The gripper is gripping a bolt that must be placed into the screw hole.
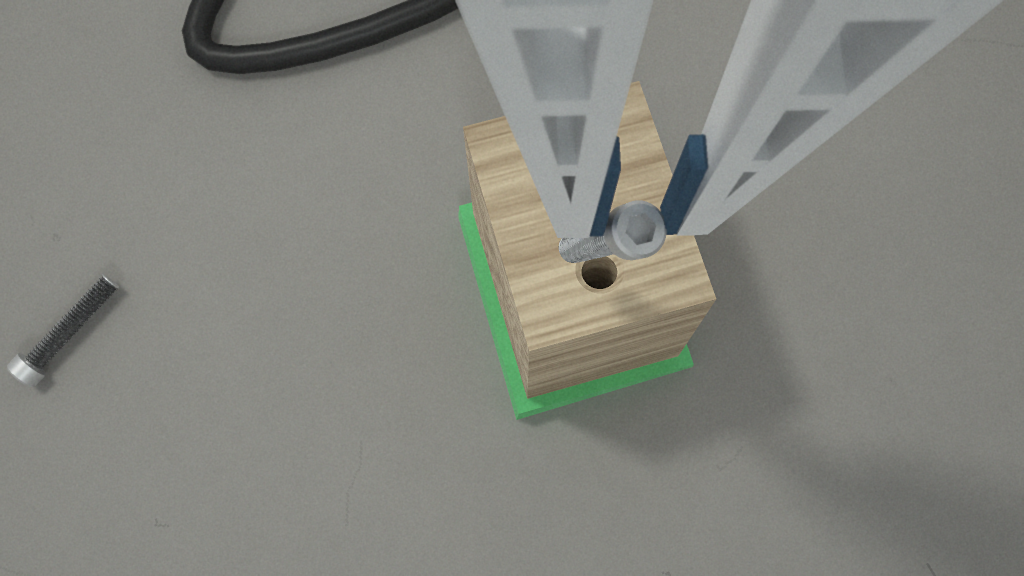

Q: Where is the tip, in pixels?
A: (572, 248)

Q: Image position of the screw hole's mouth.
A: (599, 269)

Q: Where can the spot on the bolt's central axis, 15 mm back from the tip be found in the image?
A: (603, 239)

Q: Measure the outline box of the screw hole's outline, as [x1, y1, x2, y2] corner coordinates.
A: [582, 252, 617, 287]

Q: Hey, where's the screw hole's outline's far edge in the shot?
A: (603, 253)

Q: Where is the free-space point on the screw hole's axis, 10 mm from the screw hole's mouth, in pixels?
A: (604, 251)

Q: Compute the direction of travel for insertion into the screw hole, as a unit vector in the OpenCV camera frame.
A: [0.01, 0.29, 0.96]

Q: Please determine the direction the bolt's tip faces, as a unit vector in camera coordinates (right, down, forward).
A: [-0.25, 0.05, 0.97]

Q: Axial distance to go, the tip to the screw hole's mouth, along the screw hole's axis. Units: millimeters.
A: 16.9 mm

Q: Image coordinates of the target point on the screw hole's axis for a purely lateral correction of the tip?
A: (607, 238)

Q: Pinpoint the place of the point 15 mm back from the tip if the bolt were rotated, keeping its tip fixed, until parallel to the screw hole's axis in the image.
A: (577, 215)

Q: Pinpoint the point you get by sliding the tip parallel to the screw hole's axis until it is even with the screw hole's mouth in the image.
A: (567, 279)

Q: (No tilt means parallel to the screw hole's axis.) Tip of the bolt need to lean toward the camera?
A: Yes

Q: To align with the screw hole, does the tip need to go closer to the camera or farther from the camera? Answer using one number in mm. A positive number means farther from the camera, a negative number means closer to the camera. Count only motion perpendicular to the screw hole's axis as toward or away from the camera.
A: +2.8

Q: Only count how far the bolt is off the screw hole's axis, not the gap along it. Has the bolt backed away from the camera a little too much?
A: No

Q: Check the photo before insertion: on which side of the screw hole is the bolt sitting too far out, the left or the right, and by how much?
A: The left, 5.2 mm

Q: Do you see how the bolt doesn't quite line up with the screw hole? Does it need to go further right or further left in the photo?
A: It needs to go further right.

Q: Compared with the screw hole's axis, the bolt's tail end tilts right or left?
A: Right

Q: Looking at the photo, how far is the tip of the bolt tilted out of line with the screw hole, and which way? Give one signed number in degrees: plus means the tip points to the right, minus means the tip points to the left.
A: -17°

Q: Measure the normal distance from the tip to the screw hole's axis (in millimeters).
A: 5.9
